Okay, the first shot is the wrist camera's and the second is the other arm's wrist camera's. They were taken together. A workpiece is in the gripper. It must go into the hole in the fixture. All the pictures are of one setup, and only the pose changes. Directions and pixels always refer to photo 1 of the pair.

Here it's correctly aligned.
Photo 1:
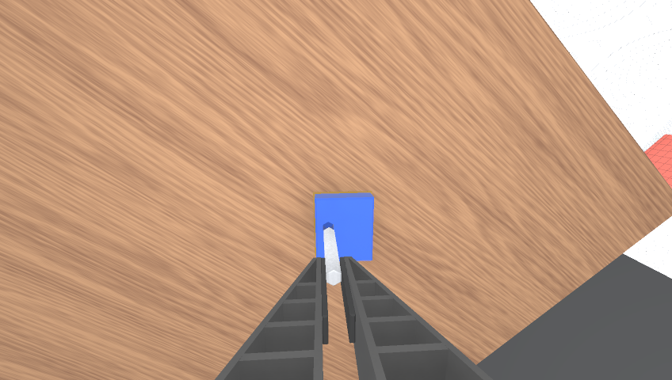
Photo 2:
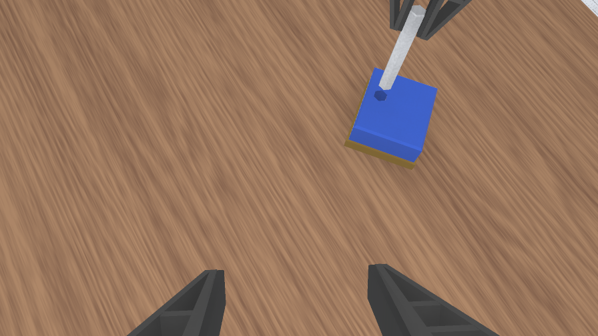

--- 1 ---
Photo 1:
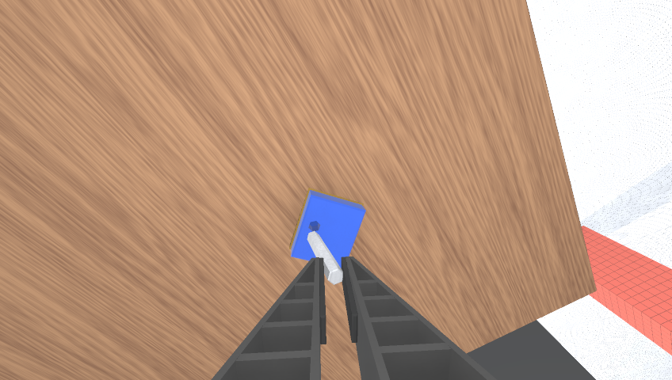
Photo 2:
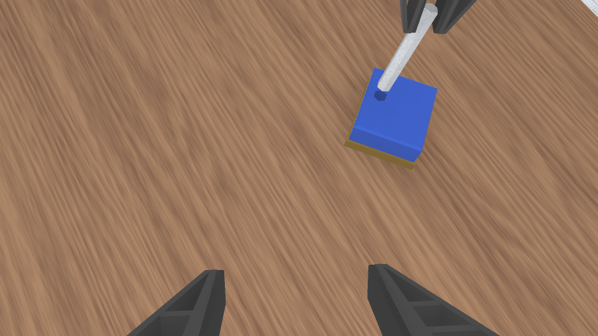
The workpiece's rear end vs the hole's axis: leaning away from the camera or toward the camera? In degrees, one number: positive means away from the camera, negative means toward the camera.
-3
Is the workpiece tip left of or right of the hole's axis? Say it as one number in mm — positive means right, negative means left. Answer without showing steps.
-1.9
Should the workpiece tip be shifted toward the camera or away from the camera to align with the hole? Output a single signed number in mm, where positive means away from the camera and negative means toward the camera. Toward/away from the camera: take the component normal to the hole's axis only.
-2.2
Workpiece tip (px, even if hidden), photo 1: (312, 236)
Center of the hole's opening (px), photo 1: (314, 226)
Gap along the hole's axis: 10.7 mm

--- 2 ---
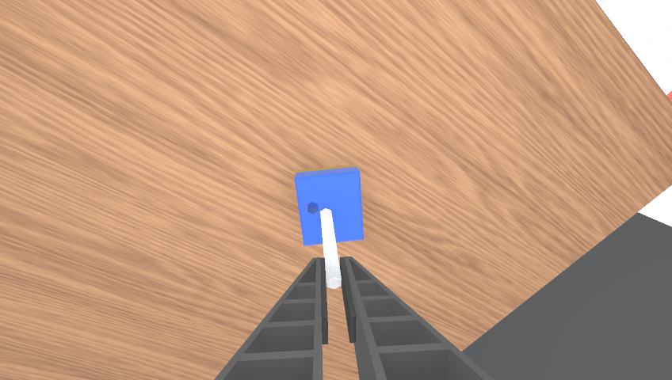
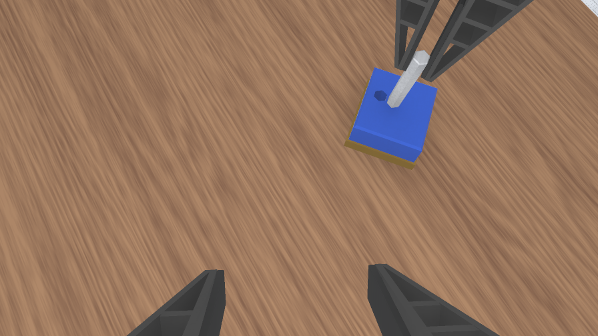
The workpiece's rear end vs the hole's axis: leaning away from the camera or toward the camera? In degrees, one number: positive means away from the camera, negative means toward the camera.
15
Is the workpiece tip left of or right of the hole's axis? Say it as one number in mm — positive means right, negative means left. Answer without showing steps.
8.0
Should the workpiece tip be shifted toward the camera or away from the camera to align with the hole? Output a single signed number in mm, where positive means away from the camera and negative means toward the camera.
-2.5
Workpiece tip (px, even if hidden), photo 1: (325, 212)
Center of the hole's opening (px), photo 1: (312, 208)
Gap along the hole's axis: 2.2 mm

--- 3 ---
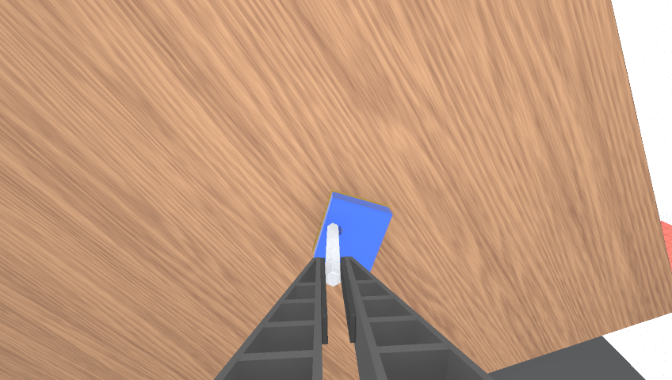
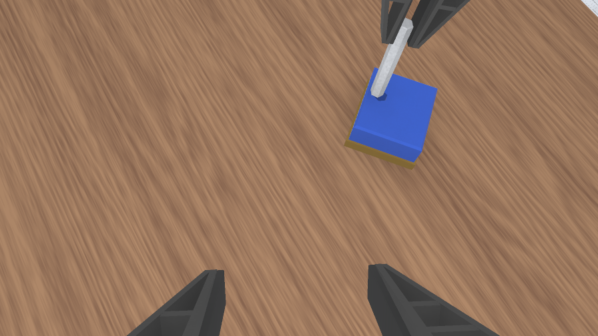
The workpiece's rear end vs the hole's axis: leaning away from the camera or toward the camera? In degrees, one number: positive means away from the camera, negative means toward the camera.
0
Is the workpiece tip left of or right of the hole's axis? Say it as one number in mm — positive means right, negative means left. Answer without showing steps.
-2.3
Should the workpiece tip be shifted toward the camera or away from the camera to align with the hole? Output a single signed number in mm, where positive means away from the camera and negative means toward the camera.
1.7
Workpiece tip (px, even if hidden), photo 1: (333, 228)
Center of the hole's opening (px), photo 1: (336, 230)
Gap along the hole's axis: 0.1 mm
